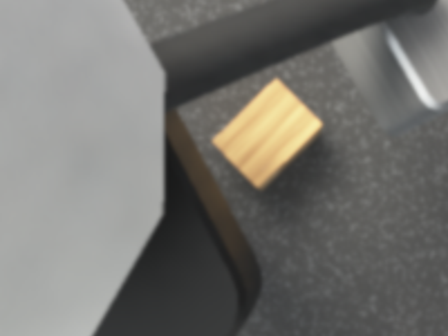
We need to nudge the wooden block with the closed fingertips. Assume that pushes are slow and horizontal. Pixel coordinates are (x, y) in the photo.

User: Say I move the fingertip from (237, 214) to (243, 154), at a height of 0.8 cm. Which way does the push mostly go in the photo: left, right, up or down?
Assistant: up

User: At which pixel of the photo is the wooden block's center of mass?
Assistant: (269, 136)

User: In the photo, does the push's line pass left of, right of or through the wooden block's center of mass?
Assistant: Left of it

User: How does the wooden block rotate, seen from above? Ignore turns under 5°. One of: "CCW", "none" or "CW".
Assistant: CW
